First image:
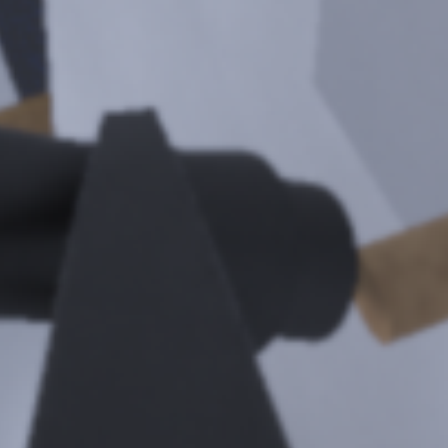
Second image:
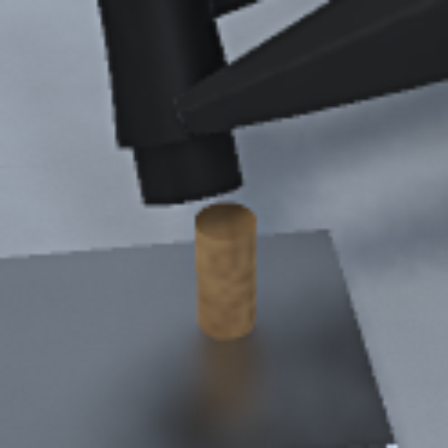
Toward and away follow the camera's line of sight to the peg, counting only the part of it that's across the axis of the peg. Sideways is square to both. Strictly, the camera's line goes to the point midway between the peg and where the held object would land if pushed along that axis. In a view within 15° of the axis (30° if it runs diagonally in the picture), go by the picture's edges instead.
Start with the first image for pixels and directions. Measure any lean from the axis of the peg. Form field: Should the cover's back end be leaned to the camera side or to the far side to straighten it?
The back end should be leaned 24.7° to the far side.

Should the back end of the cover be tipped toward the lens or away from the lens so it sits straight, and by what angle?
Away from the lens, 24.7°

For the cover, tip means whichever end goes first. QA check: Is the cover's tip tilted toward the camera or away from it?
The tip is tilted 24.7° away from the camera.

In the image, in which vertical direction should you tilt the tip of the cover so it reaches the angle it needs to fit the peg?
Up

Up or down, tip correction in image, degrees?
Up 19.1°

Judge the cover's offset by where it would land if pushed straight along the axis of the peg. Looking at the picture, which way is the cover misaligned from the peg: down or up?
Up

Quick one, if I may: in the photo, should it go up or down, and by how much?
Down, 5.3 mm
